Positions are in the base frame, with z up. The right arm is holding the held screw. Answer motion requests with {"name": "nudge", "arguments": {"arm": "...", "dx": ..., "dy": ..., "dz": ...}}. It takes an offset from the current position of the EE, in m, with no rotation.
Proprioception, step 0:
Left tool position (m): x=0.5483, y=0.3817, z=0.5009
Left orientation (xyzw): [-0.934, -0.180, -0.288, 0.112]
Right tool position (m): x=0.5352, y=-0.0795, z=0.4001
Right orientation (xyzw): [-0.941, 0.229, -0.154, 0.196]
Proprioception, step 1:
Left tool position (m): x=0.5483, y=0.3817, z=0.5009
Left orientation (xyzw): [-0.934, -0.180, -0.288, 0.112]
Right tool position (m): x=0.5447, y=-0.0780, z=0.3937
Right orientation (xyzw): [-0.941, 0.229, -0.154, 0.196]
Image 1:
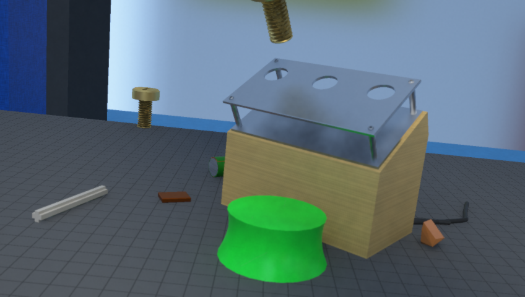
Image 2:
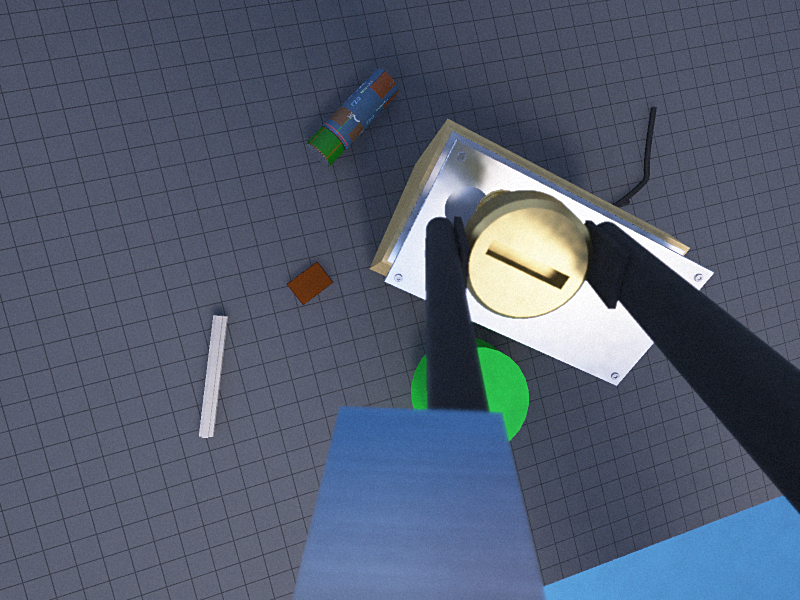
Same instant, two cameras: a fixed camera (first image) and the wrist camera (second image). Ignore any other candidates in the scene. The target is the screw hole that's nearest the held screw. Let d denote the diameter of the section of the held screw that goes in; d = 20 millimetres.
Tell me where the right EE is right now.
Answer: x=0.5447, y=-0.0780, z=0.3937
